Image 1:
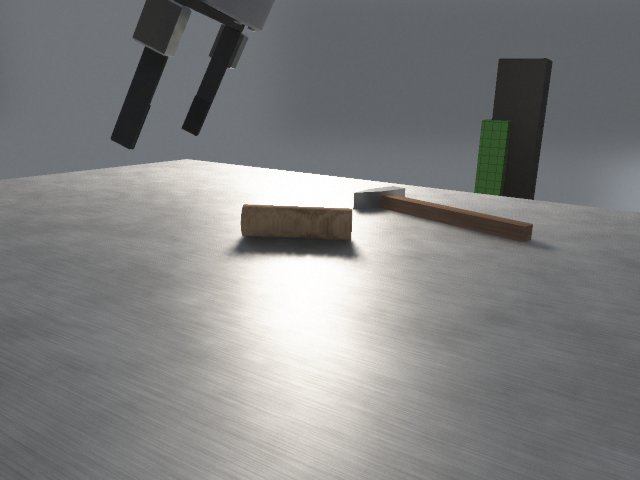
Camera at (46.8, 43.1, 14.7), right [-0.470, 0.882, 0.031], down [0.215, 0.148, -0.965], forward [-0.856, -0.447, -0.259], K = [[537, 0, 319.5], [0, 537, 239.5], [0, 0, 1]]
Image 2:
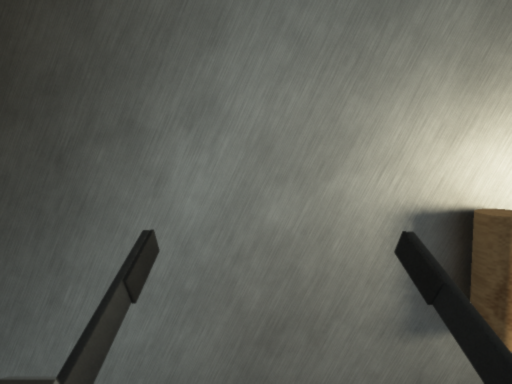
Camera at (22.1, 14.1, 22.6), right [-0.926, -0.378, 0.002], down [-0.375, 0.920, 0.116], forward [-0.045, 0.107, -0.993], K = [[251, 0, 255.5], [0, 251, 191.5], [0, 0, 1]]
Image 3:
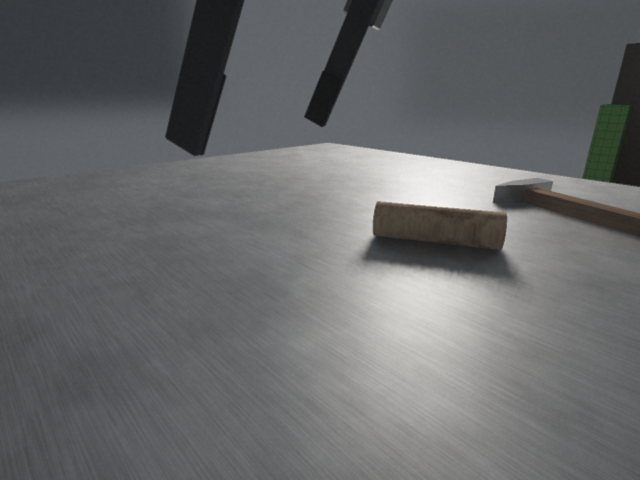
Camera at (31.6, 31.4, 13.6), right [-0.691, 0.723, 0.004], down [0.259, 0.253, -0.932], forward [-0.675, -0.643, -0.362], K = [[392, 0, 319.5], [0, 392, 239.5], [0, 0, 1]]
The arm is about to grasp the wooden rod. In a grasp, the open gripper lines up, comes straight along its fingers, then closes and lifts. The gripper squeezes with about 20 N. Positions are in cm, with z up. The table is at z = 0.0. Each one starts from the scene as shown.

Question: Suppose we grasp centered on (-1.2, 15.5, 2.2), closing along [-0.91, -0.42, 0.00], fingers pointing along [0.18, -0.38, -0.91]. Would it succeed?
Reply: Yes

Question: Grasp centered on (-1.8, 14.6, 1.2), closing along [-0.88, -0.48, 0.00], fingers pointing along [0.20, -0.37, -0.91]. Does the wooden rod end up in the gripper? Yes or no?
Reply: Yes

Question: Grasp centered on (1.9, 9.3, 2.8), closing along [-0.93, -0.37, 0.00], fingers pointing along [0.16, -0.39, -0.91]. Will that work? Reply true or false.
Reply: false
